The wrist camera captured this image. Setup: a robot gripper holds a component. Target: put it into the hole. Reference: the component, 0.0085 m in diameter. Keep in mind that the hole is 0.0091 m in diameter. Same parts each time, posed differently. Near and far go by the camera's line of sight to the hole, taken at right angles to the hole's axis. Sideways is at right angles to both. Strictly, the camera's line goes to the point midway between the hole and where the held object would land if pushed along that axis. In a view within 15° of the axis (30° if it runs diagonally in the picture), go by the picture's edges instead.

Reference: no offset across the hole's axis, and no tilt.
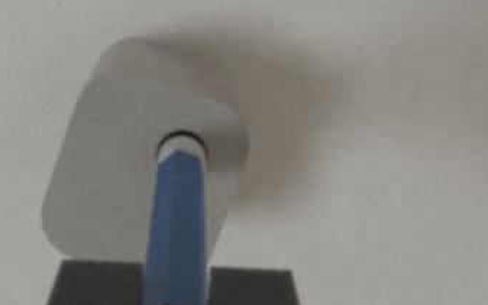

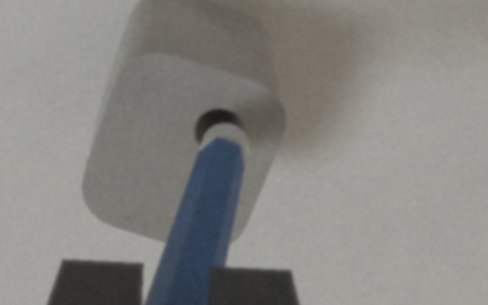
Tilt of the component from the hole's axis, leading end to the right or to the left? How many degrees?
right, 5 deg
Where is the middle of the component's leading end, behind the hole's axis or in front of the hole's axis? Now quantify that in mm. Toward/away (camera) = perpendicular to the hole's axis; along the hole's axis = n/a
in front, 0.8 mm
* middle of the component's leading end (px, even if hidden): [225, 144]
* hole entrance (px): [219, 131]

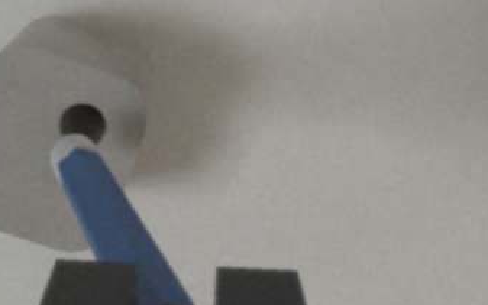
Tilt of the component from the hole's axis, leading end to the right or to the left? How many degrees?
left, 13 deg
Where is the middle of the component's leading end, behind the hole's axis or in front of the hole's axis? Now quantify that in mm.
behind, 1.5 mm
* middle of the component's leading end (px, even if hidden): [73, 155]
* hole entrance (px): [82, 126]

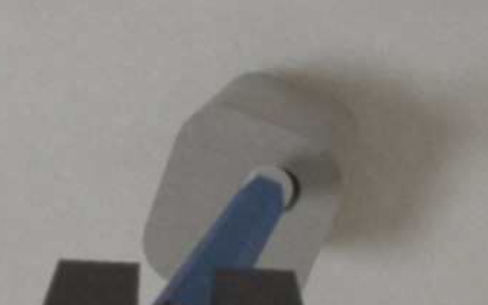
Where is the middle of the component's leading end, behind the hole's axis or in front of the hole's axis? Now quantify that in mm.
in front, 2.7 mm
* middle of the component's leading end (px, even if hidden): [269, 186]
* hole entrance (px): [276, 190]

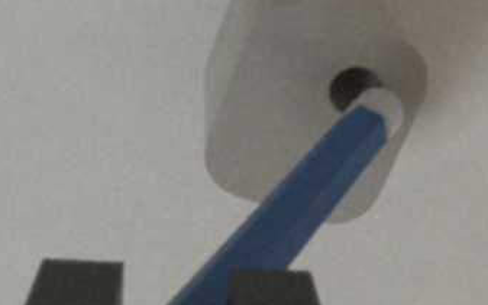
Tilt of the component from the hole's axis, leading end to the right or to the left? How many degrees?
right, 23 deg
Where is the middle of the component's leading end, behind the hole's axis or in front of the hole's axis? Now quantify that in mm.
behind, 3.0 mm
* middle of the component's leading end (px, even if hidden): [380, 109]
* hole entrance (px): [355, 92]

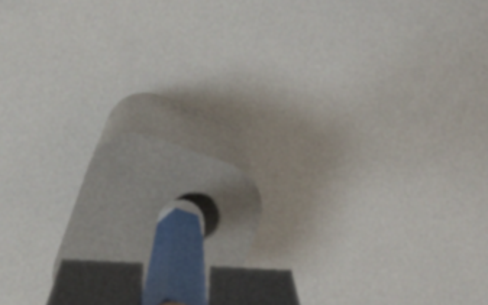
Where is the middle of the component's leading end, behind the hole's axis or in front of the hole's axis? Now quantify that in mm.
behind, 0.8 mm
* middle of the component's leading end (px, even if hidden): [180, 222]
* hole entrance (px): [194, 216]

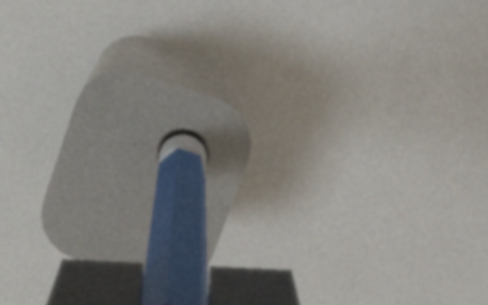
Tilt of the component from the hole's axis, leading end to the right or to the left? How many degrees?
0 deg
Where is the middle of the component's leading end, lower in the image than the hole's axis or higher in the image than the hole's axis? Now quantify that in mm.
lower, 0.2 mm
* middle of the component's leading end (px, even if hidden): [182, 156]
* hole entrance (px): [183, 153]

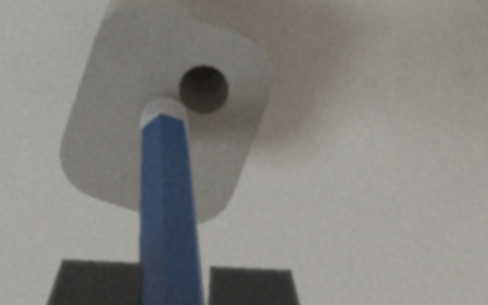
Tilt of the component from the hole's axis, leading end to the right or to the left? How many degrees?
left, 1 deg
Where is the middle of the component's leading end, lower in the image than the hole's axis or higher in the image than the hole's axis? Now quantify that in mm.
lower, 4.8 mm
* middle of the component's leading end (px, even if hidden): [164, 118]
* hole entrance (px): [203, 90]
